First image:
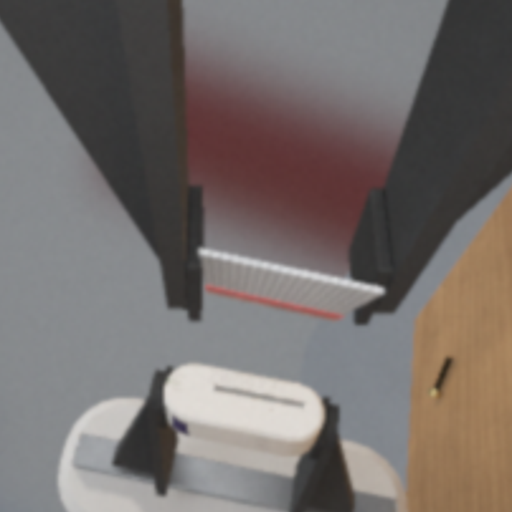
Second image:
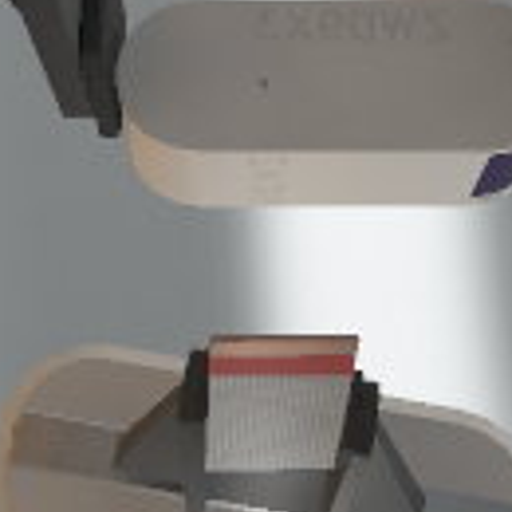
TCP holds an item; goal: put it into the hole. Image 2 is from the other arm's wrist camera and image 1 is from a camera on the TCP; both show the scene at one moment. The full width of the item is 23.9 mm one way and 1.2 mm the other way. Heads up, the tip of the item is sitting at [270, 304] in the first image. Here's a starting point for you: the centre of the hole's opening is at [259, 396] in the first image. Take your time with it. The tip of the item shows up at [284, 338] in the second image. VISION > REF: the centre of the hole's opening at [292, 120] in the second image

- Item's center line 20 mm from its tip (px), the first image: [278, 290]
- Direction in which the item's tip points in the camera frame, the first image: [0.05, 0.17, 0.98]
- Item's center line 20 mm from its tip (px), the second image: [277, 405]
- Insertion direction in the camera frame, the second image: [0.00, -0.47, -0.88]
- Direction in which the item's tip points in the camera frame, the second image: [0.04, -0.75, -0.66]
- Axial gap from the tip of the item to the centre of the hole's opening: 68.8 mm
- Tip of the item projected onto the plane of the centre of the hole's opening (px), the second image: [309, 181]
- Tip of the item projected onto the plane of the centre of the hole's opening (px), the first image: [249, 420]

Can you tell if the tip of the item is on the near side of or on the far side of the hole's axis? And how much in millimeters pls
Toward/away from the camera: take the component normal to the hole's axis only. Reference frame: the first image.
7.1 mm to the near side

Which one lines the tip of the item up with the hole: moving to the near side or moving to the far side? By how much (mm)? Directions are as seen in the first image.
7.1 mm to the far side

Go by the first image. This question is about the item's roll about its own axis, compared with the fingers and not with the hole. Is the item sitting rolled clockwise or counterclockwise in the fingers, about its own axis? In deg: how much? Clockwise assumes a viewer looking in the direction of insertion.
11.7° clockwise

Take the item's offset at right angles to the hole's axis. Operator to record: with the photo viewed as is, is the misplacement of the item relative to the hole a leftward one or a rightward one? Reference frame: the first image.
Leftward

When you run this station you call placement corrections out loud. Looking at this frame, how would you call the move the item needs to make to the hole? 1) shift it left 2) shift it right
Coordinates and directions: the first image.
2

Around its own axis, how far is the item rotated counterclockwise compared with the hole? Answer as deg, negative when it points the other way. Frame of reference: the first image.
-1.6

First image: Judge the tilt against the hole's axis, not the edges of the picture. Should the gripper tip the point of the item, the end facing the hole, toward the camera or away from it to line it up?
Toward the camera

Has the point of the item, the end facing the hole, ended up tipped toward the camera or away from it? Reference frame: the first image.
Away from it
